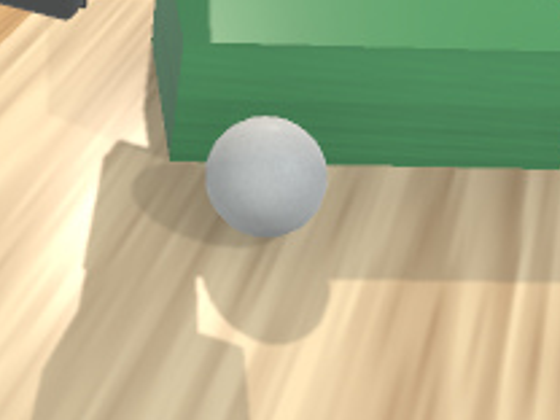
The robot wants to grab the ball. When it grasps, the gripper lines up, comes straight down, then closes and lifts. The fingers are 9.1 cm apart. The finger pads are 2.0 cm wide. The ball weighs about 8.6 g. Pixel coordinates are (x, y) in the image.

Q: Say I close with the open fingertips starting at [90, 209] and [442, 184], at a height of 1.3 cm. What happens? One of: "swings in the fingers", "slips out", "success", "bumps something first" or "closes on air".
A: success
